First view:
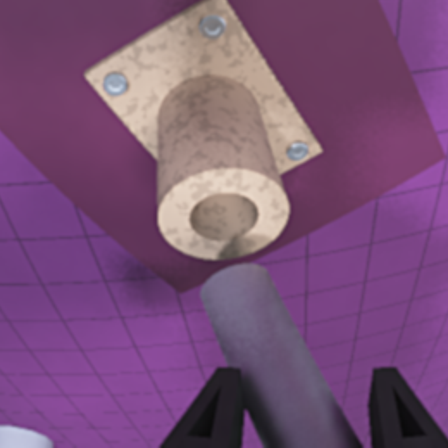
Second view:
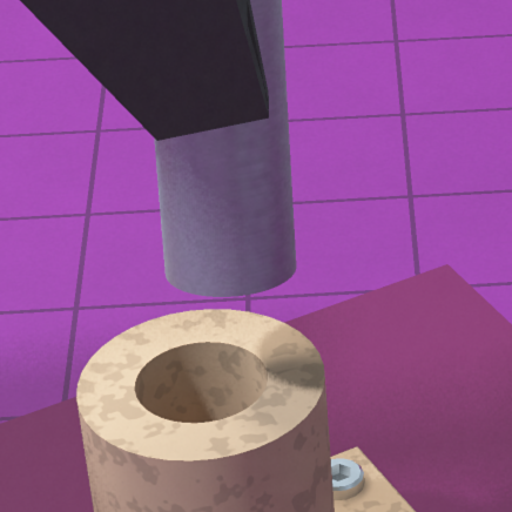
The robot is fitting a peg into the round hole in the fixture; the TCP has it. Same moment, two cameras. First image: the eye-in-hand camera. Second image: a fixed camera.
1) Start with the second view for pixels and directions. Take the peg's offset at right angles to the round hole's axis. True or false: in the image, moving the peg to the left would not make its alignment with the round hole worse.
True
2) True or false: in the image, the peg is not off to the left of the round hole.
True
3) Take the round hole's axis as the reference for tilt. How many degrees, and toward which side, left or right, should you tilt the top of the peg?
2 degrees, left
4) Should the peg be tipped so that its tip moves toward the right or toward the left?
Its tip should move toward the right.
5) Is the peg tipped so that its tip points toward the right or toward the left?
Its tip points toward the left.
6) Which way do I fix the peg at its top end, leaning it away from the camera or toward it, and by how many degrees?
Toward the camera, 10°
